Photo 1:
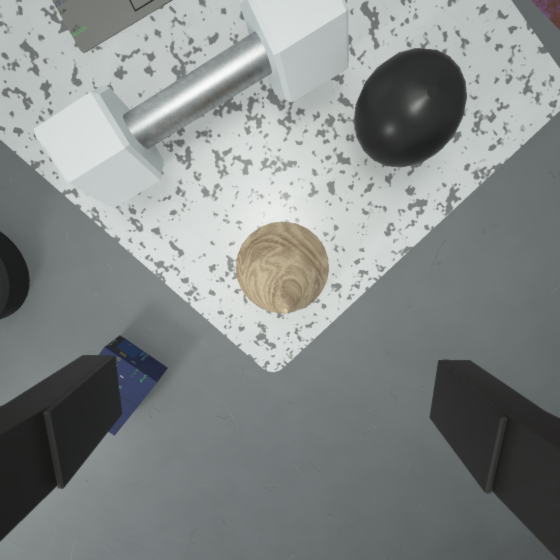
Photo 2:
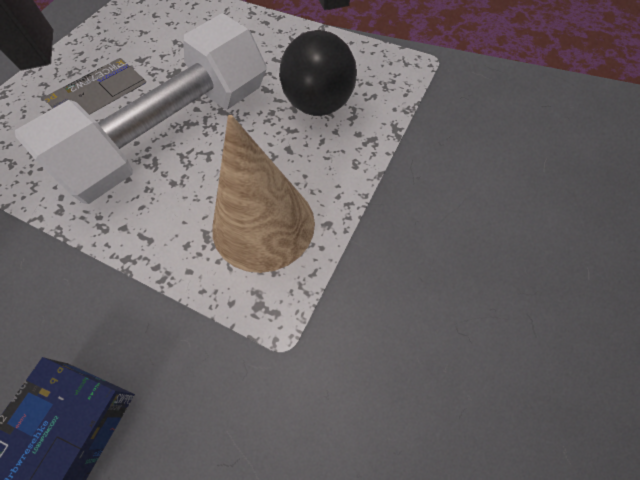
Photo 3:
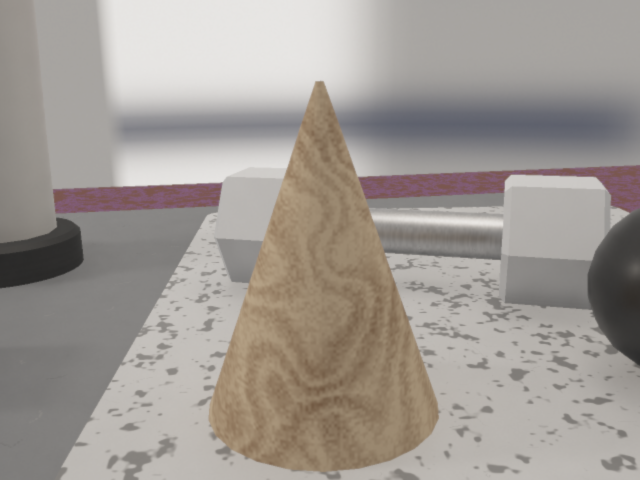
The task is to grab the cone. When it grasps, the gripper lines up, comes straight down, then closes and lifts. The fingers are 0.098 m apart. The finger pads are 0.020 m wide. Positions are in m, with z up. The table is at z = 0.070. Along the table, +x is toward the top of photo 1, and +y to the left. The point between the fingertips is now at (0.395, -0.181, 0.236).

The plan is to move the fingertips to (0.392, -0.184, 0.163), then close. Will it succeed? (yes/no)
yes

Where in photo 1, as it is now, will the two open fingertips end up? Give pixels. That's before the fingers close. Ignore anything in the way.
(196, 314) and (370, 317)

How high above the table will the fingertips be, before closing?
0.093 m

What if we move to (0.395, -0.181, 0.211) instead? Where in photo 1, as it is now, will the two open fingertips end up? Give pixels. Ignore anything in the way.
(153, 348) and (400, 352)

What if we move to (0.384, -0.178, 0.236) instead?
(115, 415) and (421, 419)

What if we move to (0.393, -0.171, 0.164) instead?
(172, 313) and (348, 316)

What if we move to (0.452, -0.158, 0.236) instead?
(7, 194) and (373, 200)

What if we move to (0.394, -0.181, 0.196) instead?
(168, 334) and (386, 337)

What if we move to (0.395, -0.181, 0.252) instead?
(85, 421) and (465, 425)

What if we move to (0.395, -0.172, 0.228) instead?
(107, 371) and (395, 374)
